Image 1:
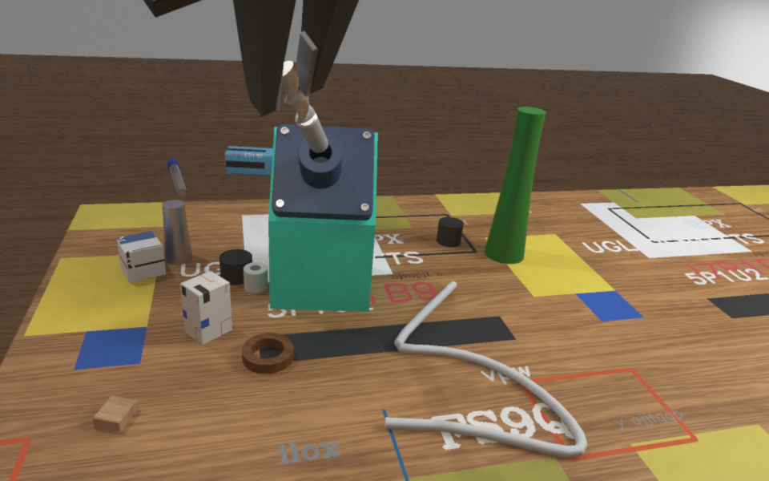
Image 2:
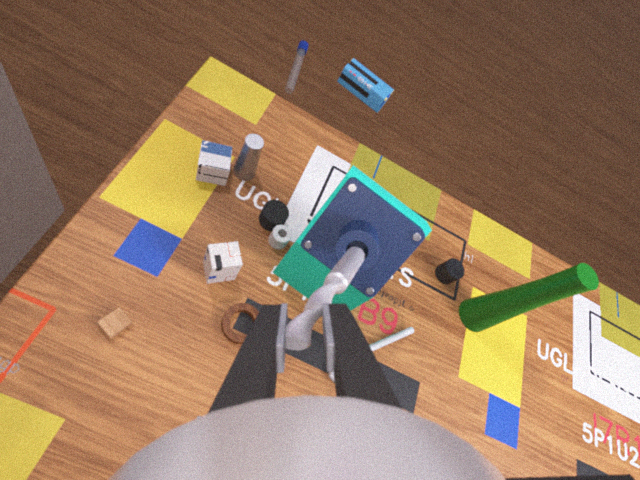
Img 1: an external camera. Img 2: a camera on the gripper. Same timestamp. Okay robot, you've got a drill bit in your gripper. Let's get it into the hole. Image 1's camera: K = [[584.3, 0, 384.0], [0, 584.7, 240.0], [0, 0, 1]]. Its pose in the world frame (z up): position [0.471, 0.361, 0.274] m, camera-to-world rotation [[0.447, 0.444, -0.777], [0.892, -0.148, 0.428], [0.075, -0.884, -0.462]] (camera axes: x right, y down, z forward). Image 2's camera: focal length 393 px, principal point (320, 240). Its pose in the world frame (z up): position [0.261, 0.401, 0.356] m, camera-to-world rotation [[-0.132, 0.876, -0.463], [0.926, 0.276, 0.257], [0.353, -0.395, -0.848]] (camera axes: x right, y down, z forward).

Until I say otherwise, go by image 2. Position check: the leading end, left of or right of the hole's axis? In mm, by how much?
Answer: 0.2 mm left
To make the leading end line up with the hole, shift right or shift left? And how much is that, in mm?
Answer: 0.2 mm right
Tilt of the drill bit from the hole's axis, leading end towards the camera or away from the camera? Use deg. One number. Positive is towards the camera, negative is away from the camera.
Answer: +2
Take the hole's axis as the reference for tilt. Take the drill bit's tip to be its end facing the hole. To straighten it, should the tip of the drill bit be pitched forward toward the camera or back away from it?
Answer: The tip should be pitched back away from the camera.
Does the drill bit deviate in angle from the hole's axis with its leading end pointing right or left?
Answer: right
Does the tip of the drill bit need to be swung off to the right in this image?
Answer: No.
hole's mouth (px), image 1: (320, 151)
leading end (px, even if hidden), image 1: (319, 144)
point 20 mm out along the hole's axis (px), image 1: (319, 138)
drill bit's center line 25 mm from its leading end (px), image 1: (312, 130)
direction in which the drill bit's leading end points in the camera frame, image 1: [0.04, 0.13, 0.99]
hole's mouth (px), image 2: (356, 251)
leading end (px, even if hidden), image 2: (355, 255)
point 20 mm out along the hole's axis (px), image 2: (355, 261)
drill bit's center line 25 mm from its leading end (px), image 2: (345, 269)
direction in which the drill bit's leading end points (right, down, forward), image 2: [0.30, -0.26, 0.92]
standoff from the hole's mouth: 10.3 mm
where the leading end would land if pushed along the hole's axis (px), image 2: (356, 250)
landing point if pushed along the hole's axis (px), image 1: (319, 150)
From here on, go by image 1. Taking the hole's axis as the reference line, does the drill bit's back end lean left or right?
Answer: left
